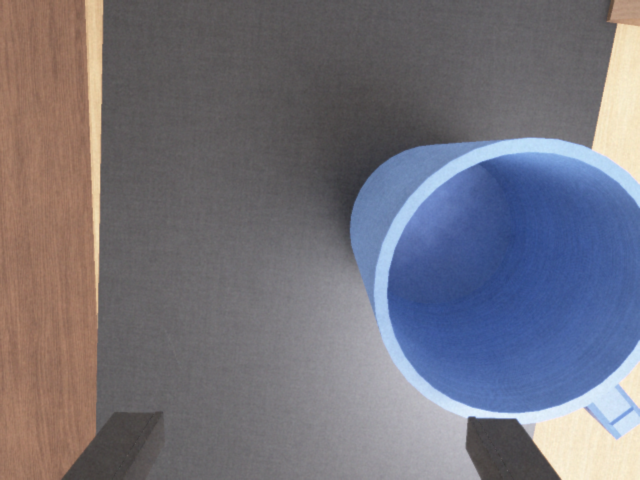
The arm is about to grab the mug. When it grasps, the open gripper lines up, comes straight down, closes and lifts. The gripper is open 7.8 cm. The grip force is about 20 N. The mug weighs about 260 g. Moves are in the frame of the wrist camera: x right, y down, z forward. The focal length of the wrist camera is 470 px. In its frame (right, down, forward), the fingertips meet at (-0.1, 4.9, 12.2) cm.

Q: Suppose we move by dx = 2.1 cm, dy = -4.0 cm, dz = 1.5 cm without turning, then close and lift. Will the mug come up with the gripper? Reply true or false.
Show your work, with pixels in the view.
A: Open fingertips: (253, 268) and (521, 272)
Their height above the table: 9.5 cm
Way in: clear.
The fingers overlap it by 0.9 cm from their tips.
Width at the pads: 0.4 cm
Once gripped, the pads press on it head-on.
Weight: about 260 g
Center of mass: (468, 258), 4.4 cm horizontally from the middle of where it's gripped
The pads can hold that.
Answer: true

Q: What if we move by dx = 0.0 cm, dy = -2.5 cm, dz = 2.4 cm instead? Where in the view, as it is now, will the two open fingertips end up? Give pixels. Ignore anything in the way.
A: (190, 314) and (441, 318)

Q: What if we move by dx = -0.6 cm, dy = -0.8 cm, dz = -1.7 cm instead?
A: (110, 422) and (461, 427)

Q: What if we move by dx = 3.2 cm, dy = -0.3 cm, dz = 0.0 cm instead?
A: (290, 414) and (591, 419)

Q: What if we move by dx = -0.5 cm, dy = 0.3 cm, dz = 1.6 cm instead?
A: (165, 414) and (433, 418)
